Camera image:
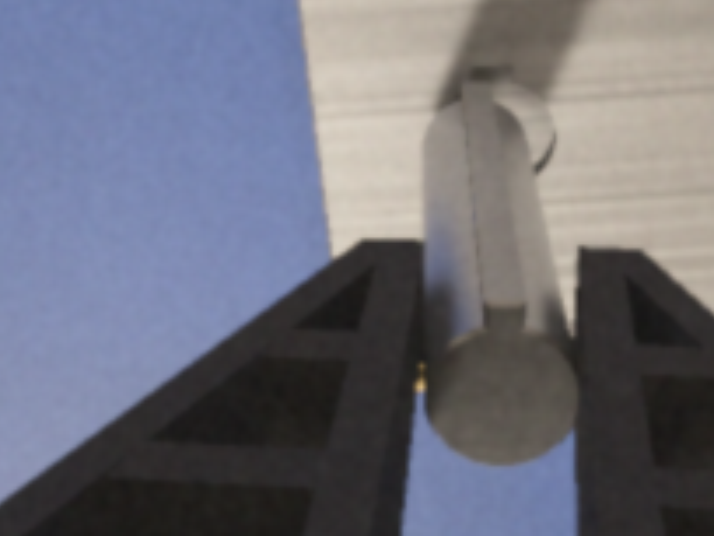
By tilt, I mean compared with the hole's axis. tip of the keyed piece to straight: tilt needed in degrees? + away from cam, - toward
-7°

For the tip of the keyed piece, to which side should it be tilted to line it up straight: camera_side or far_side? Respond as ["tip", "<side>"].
["tip", "camera_side"]

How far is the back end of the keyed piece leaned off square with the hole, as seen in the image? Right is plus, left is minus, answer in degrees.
2°

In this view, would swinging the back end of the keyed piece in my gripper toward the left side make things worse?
No

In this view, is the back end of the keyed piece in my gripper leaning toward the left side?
No

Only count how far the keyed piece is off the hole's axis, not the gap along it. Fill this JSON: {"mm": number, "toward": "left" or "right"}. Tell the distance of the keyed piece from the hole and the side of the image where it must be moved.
{"mm": 1.6, "toward": "right"}

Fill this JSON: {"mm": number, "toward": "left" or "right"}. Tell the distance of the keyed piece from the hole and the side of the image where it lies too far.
{"mm": 1.6, "toward": "left"}

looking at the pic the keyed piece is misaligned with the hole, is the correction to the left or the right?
to the right

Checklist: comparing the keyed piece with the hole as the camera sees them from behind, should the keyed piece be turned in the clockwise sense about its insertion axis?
No

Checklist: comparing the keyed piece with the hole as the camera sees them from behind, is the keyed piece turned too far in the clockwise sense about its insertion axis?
Yes
